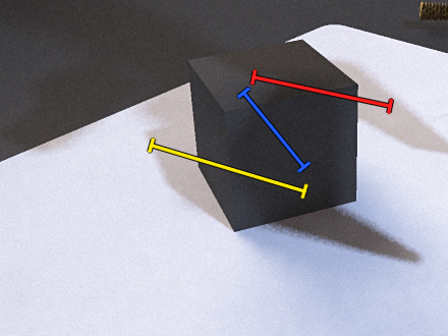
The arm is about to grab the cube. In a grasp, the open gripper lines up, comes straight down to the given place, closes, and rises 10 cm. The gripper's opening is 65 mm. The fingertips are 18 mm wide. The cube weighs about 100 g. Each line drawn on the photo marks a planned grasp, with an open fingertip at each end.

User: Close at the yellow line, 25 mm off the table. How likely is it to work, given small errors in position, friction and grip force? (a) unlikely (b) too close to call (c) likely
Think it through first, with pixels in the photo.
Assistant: Open fingertips: (151, 145) and (304, 191)
Way in: clear.
The fingers overlap it by 24 mm from their tips.
They meet a corner or a slope.
That's too steep for friction to hold.
Answer: a
